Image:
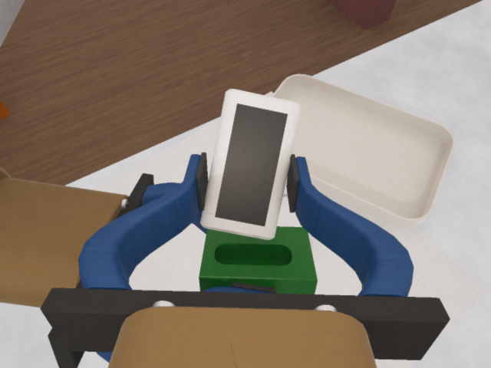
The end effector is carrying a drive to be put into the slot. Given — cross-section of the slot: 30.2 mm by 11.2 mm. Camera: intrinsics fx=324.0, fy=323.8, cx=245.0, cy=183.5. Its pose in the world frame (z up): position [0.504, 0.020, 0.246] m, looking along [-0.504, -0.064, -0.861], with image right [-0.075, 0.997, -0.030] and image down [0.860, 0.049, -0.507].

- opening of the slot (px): (253, 254)
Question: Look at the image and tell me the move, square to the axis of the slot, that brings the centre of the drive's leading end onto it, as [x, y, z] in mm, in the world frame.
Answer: [3.3, 6.7, 1.4]
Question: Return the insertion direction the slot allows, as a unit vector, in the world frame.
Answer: [0.42, -0.01, -0.91]
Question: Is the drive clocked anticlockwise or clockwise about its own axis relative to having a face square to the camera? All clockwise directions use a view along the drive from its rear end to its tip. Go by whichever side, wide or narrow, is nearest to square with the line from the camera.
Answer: anticlockwise
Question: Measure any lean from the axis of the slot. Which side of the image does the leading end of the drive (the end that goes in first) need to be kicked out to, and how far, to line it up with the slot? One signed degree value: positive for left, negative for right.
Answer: -10°
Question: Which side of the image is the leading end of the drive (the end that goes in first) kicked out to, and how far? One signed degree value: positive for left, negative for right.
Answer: 10°
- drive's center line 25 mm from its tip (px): (249, 168)
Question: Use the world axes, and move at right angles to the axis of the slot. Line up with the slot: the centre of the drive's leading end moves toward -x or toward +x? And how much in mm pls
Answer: 3.3 mm +x
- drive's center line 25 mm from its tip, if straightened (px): (237, 178)
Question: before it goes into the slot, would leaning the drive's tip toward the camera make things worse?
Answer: yes
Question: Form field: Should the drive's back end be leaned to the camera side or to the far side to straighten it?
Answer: The back end should be leaned 31° to the camera side.
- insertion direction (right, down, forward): [-0.02, 0.82, 0.57]
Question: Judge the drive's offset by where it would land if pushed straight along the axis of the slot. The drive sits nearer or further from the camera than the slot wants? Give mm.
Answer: Further, 4.0 mm.
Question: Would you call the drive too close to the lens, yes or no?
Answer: No
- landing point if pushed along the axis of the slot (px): (237, 246)
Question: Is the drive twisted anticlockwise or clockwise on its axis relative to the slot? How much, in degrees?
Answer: 0 degrees
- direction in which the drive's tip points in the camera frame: [-0.20, 0.98, 0.06]
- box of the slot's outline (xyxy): [214, 243, 292, 265]
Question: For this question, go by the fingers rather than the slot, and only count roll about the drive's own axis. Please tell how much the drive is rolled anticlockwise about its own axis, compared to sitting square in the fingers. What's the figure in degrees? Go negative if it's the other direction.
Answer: 3
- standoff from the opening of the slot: 7.7 mm
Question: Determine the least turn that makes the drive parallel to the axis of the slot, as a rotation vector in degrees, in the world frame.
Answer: [8, 32, 3]
